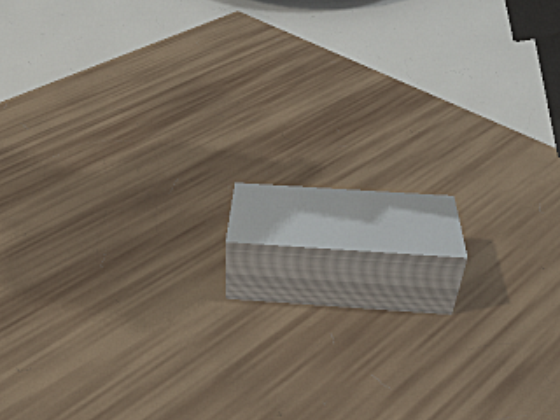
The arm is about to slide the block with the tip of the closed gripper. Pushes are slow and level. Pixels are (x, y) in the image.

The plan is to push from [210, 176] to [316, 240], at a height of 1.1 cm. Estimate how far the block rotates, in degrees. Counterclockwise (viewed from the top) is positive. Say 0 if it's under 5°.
14
